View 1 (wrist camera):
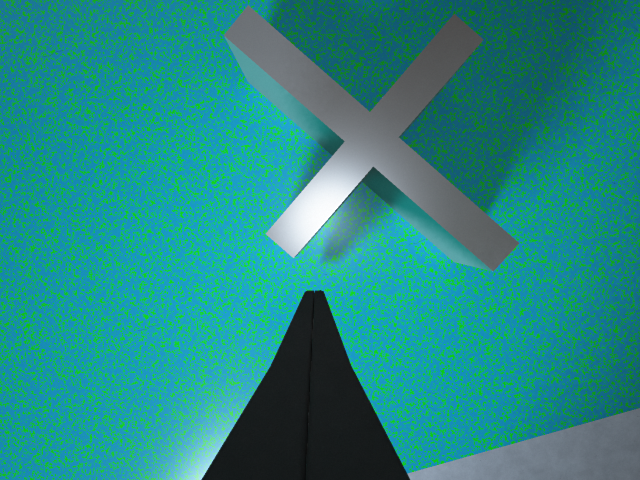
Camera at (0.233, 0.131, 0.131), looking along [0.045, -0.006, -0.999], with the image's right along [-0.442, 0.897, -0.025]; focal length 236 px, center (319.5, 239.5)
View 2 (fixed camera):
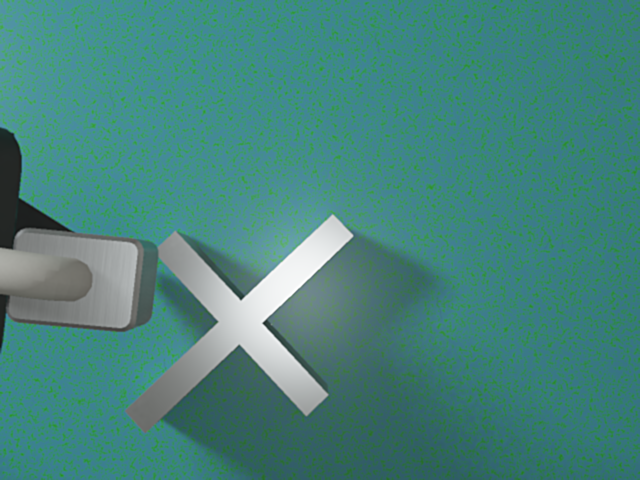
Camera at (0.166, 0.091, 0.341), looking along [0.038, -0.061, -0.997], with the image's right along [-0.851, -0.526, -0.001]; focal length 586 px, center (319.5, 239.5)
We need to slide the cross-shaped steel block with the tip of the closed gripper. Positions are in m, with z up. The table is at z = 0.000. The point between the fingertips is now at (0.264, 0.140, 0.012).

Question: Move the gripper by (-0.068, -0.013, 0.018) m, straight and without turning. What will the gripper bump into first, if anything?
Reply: The cross-shaped steel block

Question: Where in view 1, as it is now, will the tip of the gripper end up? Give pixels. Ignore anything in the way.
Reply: (356, 148)

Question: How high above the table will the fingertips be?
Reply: 0.030 m
